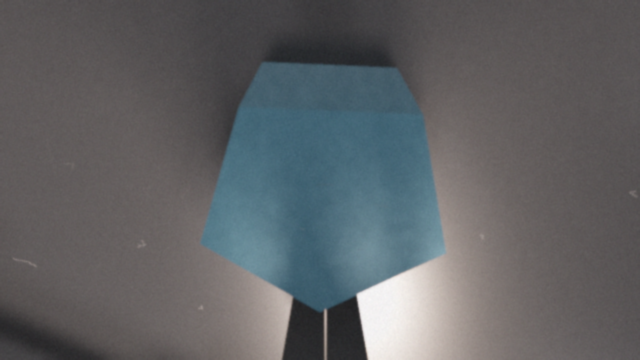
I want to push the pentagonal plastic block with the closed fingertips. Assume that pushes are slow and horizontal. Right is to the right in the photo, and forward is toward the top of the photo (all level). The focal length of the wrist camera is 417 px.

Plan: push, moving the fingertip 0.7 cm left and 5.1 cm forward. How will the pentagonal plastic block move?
It slides, and turns clockwise by about 20° (seen from above).

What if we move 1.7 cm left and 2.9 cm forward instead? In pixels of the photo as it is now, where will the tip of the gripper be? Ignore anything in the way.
[261, 246]
